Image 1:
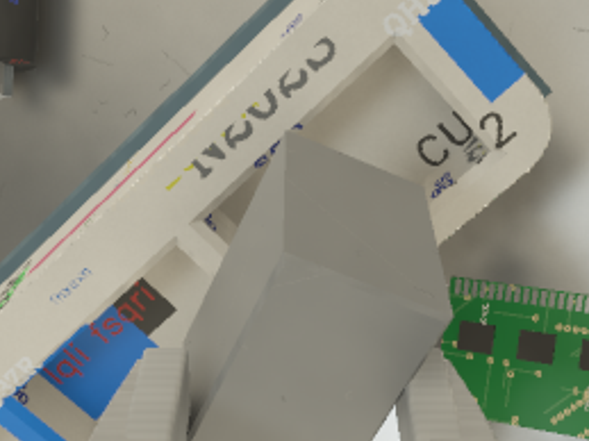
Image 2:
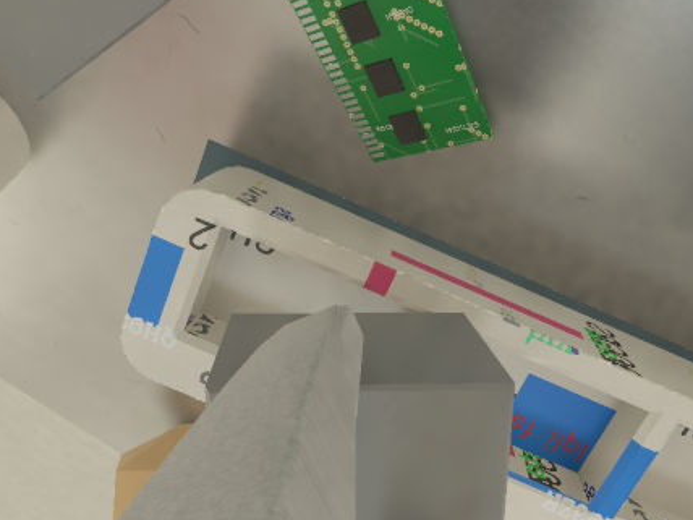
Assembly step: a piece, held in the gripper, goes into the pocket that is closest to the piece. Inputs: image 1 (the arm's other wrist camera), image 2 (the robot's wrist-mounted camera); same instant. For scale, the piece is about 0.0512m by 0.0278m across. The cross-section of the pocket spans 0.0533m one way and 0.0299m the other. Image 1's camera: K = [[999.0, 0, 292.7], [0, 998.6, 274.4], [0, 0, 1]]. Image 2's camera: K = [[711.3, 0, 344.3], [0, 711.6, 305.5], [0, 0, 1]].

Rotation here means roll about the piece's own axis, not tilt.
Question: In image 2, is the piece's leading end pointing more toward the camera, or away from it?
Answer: away
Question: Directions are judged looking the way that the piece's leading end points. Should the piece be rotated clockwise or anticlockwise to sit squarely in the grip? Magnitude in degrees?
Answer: anticlockwise, 24°
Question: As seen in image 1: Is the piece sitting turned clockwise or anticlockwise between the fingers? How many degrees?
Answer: clockwise, 24°
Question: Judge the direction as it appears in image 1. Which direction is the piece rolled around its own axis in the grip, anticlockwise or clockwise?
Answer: clockwise
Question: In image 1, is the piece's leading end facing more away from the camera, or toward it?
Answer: away
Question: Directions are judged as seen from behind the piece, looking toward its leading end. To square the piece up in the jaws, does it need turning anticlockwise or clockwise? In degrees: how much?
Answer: anticlockwise, 24°
